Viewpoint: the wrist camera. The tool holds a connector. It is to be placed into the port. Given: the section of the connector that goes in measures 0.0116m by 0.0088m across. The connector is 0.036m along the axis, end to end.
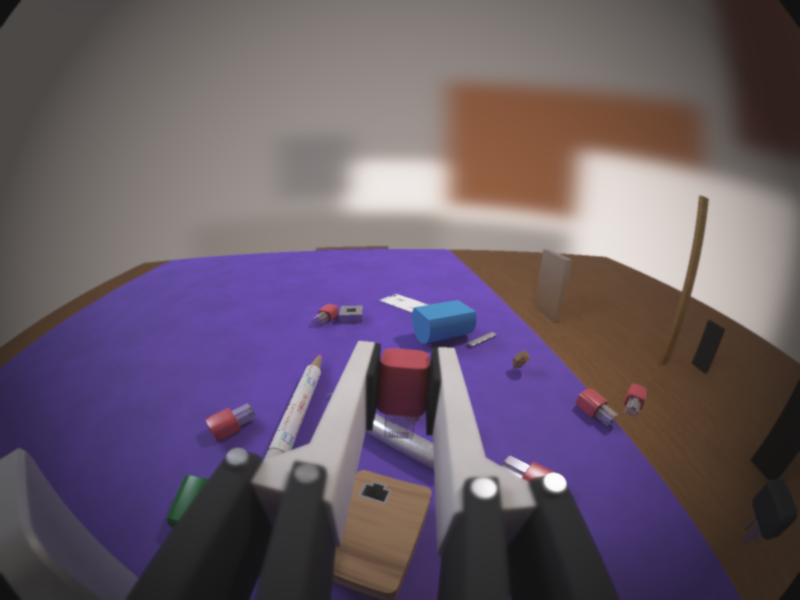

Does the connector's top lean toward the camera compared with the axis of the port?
no

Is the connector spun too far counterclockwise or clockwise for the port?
Counterclockwise

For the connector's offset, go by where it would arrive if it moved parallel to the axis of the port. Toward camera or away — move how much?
1.9 mm toward the camera.

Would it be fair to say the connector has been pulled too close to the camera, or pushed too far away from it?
pushed
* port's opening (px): [375, 493]
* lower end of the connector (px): [398, 433]
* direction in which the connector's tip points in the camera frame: [-0.07, 0.95, 0.31]
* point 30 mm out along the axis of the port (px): [372, 458]
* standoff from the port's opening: 44.3 mm
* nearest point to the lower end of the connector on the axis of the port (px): [370, 437]
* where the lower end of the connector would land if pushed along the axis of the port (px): [397, 489]
